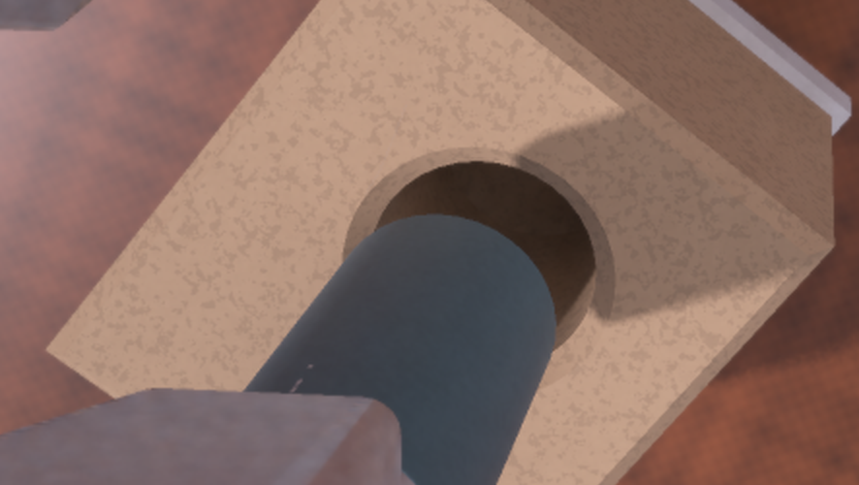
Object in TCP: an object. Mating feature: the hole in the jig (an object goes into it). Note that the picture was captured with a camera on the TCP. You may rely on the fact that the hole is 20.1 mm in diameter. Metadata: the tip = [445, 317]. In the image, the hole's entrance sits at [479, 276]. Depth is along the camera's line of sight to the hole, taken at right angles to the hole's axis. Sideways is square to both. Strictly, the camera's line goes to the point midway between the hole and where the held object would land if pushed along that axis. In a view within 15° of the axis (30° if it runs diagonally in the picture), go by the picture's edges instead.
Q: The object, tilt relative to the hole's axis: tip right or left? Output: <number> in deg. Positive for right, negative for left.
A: 1.8
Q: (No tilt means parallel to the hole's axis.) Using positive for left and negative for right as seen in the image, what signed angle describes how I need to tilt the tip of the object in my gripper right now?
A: 1.8°
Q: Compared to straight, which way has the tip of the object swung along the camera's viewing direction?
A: Toward the camera
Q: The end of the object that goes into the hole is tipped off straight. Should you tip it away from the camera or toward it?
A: away
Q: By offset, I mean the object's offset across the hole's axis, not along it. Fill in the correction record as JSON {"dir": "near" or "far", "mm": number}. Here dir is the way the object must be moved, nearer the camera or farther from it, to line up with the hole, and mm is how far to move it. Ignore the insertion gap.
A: {"dir": "far", "mm": 1.1}
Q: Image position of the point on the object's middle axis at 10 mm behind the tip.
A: [411, 374]
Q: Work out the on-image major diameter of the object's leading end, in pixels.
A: 227 px
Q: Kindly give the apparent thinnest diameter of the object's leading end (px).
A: 200 px
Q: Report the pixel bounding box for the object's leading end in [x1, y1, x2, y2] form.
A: [333, 212, 556, 417]
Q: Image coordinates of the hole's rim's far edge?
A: [433, 368]
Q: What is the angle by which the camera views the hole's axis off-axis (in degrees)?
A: 25.5°
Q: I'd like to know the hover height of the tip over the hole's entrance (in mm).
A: 11.9 mm
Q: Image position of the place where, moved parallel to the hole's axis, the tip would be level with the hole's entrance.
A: [473, 261]
